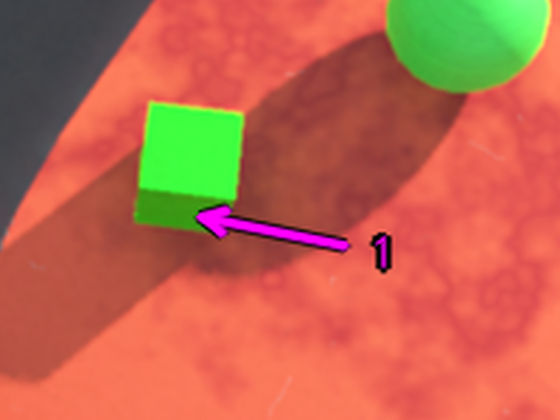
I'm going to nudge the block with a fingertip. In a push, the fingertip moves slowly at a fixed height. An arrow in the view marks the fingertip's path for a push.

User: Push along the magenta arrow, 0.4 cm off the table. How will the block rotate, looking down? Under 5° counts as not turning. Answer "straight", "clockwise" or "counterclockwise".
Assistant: clockwise
